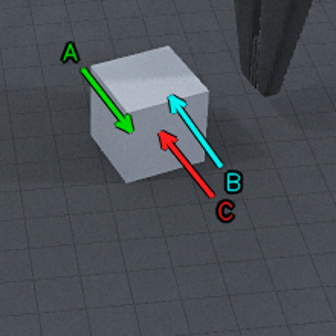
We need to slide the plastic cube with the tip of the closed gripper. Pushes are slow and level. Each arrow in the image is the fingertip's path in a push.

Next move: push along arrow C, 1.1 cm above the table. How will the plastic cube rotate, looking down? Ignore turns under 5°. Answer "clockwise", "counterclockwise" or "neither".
neither
